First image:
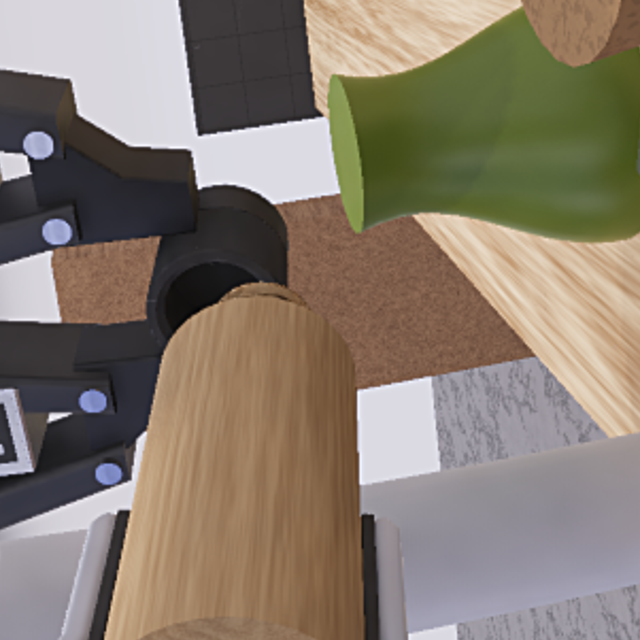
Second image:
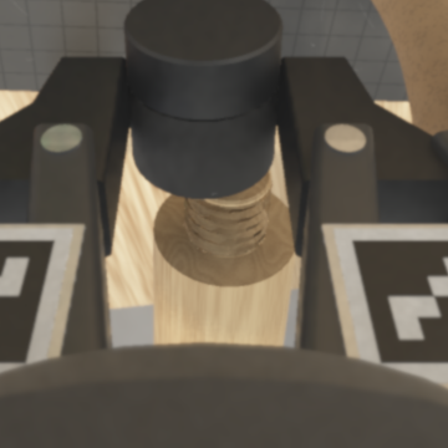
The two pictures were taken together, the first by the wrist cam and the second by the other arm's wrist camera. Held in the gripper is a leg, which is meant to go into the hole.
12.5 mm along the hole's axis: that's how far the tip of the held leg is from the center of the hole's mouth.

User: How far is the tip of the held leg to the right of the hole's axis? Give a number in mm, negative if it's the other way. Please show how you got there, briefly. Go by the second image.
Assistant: Tip at (229, 172), hole at (203, 149)
Gap along the axis ≈ 12.5 mm
Pushed straight in, it lands at (230, 116)
Its miss has a component of 26.6 px to the right
Scale that way ≈ 6.05 px/mm
Offset = 26.6 / 6.05 = 4.4 mm
So: 4.4
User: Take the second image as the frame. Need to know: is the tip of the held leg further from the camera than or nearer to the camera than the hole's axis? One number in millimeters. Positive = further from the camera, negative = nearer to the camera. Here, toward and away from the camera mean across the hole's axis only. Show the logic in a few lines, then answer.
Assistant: The second image: tip at (229, 172), hole at (203, 149)
The first image: tip at (262, 324), hole at (216, 312)
Let g be the gap along the axis, d the offset away from the second image's camera, and s the offset to the right in the second image
s ≈ 4.4 mm
In the second image it looks 4.0 mm out along the axis: 0.76 g - 0.65 d + 0.02 s = 4.0
In the first image it looks 7.1 mm across the axis (right is positive): 0.96 d - 0.27 s = 7.1
Solving: g = 12.5 mm, d = 8.6 mm
So: 8.6
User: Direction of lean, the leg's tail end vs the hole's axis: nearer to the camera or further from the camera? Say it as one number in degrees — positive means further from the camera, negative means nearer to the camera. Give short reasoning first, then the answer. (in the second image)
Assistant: Tip at (229, 172)
30 mm back along its center line: (221, 288)
If it were straight, that would be at (226, 285)
The difference has a component of 3.0 px nearer to the camera
At about 4.21 px/mm, that's 3.0 / 4.21 = 0.7 mm
Its tail end leans asin(0.7 / 30) = 1° that way, so its tip points further from the camera
So: -1
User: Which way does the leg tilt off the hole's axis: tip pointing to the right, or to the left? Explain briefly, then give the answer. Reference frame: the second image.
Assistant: Tip at (229, 172)
30 mm back along its center line: (221, 288)
If it were straight, that would be at (226, 285)
The difference has a component of 4.8 px to the left
At about 4.99 px/mm, that's 4.8 / 4.99 = 1.0 mm
Its tail end leans asin(1.0 / 30) = 2° that way, so its tip points to the right
So: right
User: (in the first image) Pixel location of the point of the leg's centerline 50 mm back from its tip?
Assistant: (241, 582)
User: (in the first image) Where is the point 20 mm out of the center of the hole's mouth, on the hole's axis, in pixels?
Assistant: (207, 385)
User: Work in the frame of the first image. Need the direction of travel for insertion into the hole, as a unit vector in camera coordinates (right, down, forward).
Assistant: [-0.04, -0.38, 0.93]
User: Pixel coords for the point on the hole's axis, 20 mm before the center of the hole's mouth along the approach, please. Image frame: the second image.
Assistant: (203, 238)
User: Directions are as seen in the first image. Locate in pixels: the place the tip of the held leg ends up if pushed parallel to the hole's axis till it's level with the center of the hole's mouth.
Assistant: (265, 281)
